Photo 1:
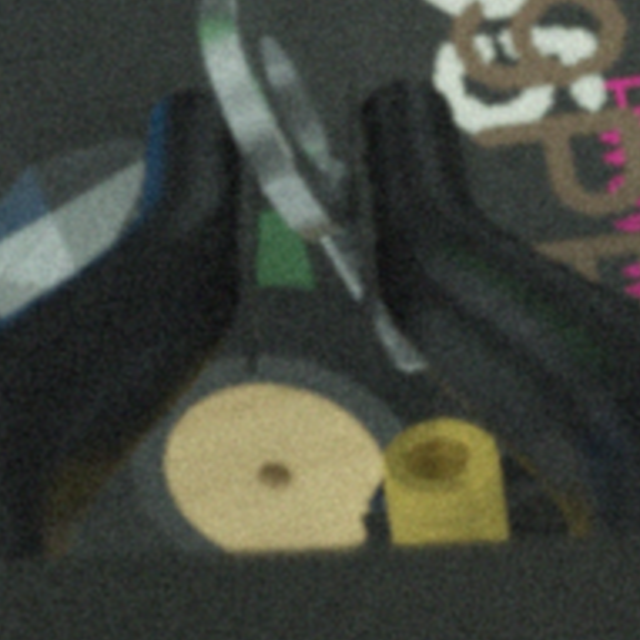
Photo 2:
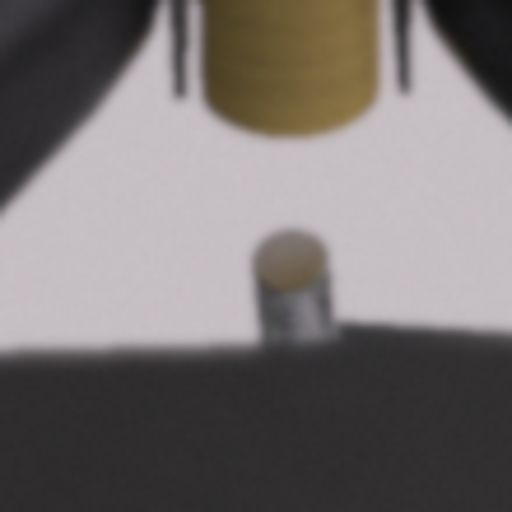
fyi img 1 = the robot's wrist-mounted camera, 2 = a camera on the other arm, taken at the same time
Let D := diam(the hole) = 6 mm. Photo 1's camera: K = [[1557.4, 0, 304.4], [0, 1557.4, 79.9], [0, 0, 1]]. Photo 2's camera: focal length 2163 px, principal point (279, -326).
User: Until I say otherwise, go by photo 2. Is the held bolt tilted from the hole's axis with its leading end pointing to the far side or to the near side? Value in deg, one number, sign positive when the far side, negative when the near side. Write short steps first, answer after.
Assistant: Leading end at (290, 259)
10 mm back along its center line: (299, 355)
If it were straight, that would be at (292, 394)
The difference has a component of 32.4 px to the far side
At about 10.41 px/mm, that's 32.4 / 10.41 = 3.1 mm
Its tail end leans asin(3.1 / 10) = 18° that way, so its leading end points to the near side
Final answer: -18
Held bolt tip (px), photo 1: (420, 350)
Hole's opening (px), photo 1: (439, 455)
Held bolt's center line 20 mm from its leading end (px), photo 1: (316, 174)
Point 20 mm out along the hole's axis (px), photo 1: (412, 271)
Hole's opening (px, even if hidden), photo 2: (289, 94)
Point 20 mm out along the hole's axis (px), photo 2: (293, 375)
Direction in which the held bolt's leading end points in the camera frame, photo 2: [-0.06, -0.78, -0.62]
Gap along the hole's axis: 11.7 mm
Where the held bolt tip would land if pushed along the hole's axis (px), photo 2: (288, 91)
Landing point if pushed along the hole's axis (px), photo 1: (435, 455)
